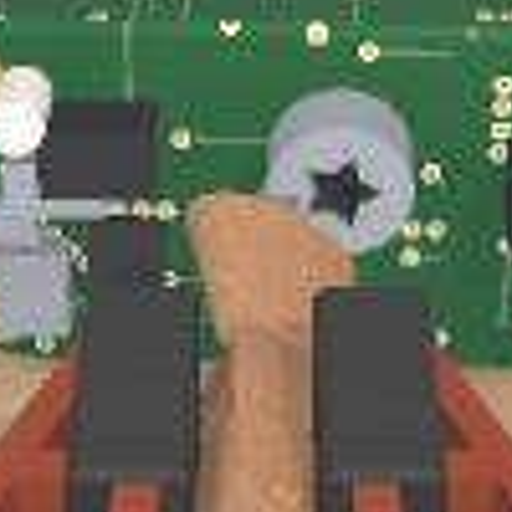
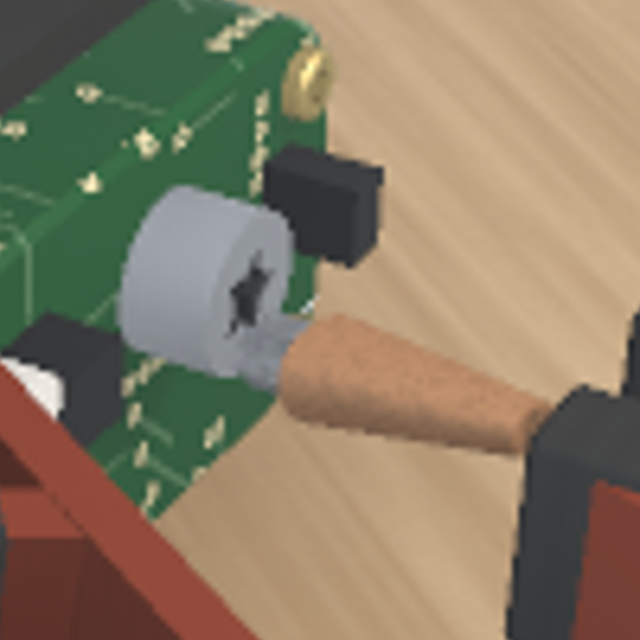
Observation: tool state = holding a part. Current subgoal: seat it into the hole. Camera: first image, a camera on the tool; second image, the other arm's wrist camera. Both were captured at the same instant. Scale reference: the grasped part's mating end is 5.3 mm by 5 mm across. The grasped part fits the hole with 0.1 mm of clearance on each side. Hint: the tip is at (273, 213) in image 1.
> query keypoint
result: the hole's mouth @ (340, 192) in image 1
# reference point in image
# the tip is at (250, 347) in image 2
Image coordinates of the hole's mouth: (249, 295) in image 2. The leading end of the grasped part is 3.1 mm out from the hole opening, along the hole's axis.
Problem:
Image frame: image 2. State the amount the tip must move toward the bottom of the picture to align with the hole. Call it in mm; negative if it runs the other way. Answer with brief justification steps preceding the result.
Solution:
Tip at (250, 347), hole at (249, 295)
Gap along the axis ≈ 3.1 mm
Pushed straight in, it lands at (209, 334)
Its miss has a component of 48.6 px toward the bottom of the picture
Scale that way ≈ 14.71 px/mm
Offset = 48.6 / 14.71 = 3.3 mm
Answer: -3.3
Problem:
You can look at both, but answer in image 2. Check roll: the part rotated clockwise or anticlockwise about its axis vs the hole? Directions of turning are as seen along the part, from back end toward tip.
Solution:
clockwise
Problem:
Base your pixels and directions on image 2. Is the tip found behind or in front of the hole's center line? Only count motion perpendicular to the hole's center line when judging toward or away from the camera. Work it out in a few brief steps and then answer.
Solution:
Image 2: tip at (250, 347), hole at (249, 295)
Image 1: tip at (273, 213), hole at (340, 192)
Let g be the gap along the axis, d the offset away from image 2's camera, and s the offset downward in image 2
s ≈ 3.3 mm
In image 2 it looks 1.2 mm out along the axis: 0.92 g + 0.39 d = 1.2
In image 1 it looks -5.4 mm across the axis (right is positive): 0.8 d - 0.59 s = -5.4
Solving: g = 3.1 mm, d = -4.3 mm
Answer: in front
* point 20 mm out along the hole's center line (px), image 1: (339, 330)
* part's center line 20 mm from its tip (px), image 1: (264, 347)
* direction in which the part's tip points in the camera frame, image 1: [0.04, -0.52, 0.85]
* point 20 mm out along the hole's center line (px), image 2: (527, 382)
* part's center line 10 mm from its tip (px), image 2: (389, 387)
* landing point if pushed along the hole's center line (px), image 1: (274, 194)
